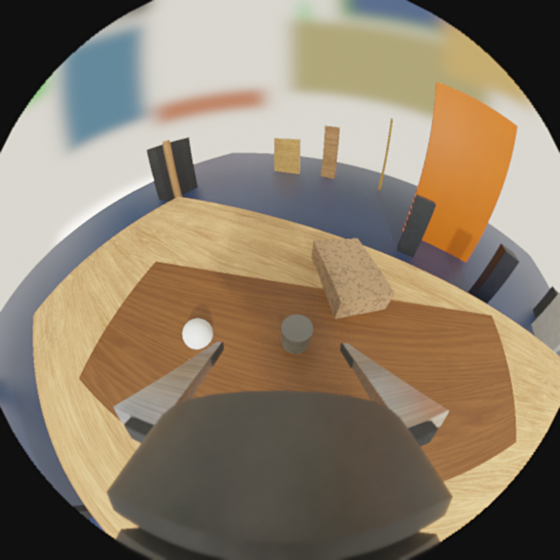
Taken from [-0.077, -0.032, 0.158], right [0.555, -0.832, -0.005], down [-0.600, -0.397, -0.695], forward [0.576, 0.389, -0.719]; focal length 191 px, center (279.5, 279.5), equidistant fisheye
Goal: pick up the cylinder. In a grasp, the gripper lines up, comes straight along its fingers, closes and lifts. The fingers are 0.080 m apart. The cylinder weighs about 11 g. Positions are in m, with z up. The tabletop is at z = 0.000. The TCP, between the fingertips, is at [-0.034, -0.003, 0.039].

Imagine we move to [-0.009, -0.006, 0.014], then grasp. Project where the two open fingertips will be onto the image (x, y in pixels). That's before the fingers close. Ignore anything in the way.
[253, 338] and [347, 337]

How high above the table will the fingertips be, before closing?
0.014 m

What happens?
It's held firmly, and lifts cleanly.
